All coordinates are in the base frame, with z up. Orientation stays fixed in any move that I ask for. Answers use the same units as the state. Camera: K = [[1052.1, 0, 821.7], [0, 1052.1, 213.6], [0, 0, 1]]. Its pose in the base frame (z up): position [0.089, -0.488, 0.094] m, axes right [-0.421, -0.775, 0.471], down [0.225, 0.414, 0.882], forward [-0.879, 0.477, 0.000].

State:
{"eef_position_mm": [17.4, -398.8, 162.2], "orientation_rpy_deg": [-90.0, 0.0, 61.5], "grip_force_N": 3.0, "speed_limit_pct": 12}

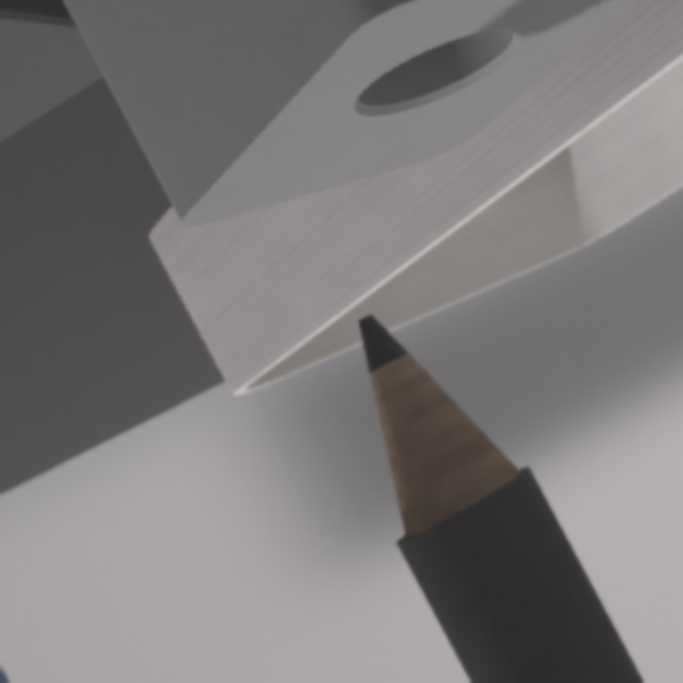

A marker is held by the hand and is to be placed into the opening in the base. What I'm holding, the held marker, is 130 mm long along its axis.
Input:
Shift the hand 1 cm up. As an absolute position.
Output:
[17.4, -398.8, 172.2]

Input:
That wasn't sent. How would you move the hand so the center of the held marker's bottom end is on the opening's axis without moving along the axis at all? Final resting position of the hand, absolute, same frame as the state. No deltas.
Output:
[6.0, -411.7, 162.2]
